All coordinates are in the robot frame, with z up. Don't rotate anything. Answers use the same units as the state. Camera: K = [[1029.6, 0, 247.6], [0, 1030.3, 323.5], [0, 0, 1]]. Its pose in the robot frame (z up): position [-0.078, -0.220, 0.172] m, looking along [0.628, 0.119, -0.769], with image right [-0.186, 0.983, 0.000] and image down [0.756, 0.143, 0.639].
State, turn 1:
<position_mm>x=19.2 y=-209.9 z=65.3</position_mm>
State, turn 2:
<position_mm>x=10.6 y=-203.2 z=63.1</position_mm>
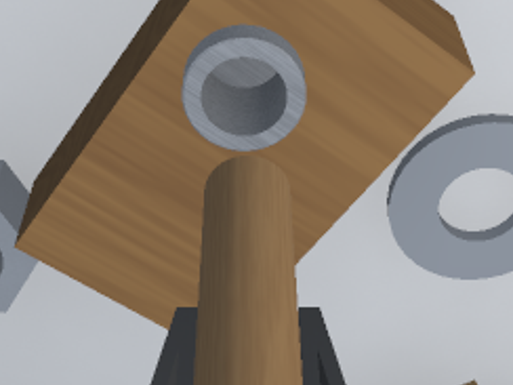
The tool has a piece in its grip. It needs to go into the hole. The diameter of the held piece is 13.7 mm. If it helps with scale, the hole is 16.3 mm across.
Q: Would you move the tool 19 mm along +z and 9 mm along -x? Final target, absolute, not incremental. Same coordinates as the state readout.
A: x=1.6 y=-203.2 z=82.1
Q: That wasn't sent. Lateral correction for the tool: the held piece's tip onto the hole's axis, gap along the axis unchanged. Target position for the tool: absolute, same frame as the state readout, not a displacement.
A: x=12.7 y=-203.5 z=63.1
